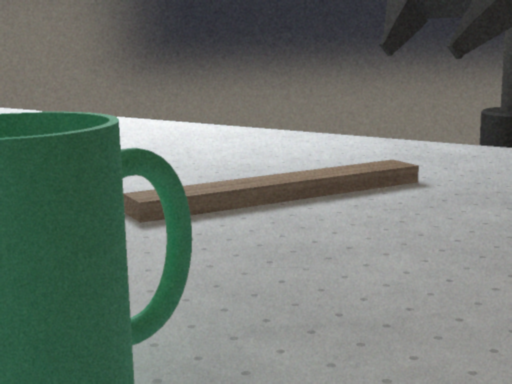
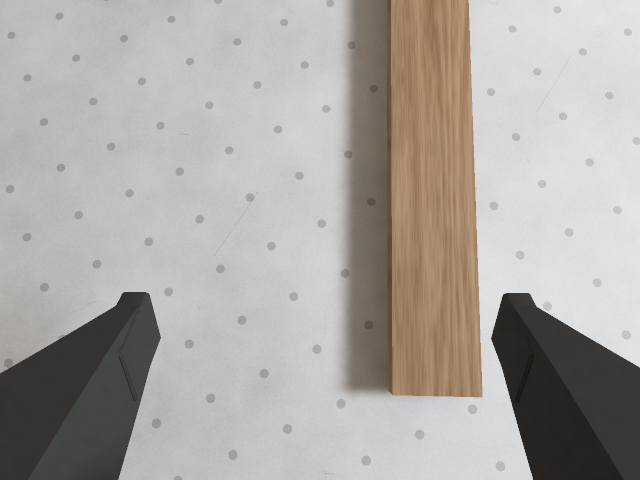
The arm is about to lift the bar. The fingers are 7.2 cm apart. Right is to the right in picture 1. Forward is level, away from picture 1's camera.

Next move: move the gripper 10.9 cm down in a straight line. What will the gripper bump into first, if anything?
The bar
